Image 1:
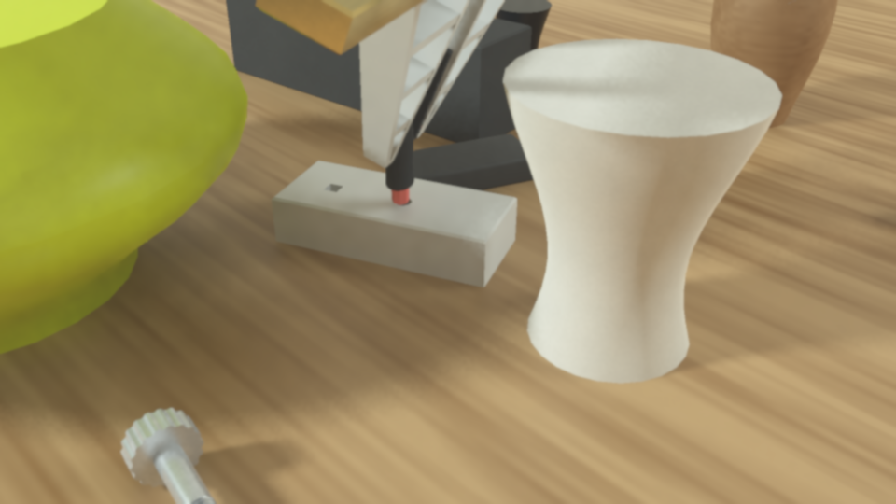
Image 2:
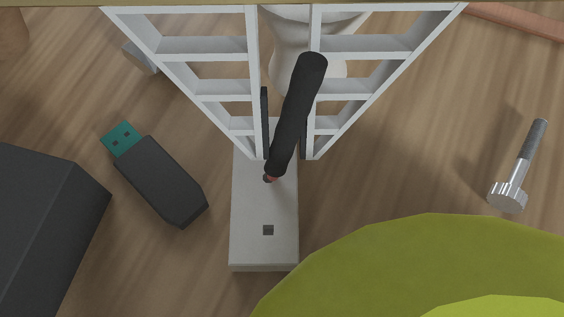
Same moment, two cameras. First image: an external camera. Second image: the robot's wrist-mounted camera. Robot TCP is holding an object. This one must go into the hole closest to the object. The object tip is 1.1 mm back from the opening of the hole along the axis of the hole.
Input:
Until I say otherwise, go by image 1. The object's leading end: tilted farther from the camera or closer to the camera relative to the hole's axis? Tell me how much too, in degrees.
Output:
farther, 12°

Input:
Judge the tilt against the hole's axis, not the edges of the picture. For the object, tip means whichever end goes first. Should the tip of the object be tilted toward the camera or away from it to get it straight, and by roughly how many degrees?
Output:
Toward the camera, 12°

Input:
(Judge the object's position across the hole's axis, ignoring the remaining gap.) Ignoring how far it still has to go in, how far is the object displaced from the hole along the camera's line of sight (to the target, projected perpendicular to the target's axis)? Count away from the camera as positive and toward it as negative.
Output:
-1 mm
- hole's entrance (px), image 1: [402, 201]
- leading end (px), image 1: [400, 199]
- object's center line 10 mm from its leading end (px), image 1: [399, 165]
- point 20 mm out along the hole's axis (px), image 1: [400, 121]
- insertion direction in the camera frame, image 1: [0.00, 0.85, 0.53]
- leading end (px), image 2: [272, 176]
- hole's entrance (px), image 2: [268, 177]
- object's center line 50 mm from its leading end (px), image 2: [305, 82]
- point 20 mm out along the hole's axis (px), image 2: [266, 152]
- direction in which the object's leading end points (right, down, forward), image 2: [-0.18, 0.48, 0.86]
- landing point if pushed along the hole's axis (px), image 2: [272, 177]
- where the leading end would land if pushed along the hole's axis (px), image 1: [400, 204]

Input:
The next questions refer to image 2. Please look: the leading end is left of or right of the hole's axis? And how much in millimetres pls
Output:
right, 1 mm

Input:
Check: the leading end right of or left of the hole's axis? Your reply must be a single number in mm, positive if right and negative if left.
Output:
1

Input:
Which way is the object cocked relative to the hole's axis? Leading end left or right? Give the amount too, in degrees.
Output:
left, 11°

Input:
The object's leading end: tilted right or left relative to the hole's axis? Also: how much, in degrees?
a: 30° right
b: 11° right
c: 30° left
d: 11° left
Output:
d
